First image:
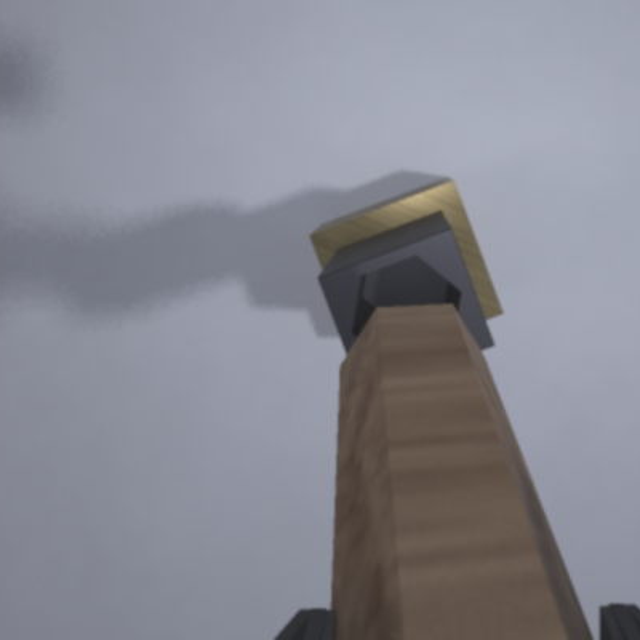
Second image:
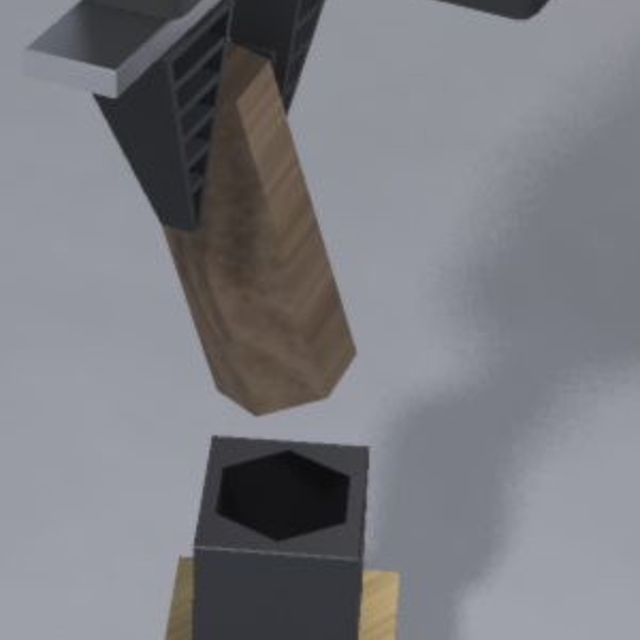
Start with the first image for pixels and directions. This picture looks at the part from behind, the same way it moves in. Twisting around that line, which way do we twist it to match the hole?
Counterclockwise.
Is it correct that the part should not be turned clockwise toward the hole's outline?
Yes
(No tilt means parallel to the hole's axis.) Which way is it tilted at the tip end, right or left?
left
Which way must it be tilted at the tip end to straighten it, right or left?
right
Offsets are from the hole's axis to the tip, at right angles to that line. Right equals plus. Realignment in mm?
-1.6 mm
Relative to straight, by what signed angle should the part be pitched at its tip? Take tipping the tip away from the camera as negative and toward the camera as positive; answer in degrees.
-15°
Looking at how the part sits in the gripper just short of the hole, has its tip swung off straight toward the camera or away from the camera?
Its tip has swung 15° toward the camera.
